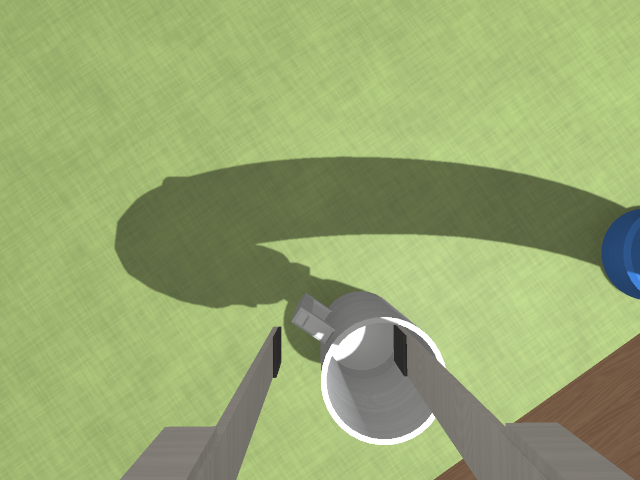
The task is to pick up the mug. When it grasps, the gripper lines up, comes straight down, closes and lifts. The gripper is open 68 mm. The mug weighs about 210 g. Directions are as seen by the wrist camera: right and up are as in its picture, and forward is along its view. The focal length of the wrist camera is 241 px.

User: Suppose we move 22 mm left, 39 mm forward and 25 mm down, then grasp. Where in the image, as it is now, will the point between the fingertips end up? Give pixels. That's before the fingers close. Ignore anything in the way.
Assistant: [305, 353]

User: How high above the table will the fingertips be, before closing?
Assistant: 48 mm

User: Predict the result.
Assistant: It's held firmly, and lifts cleanly.
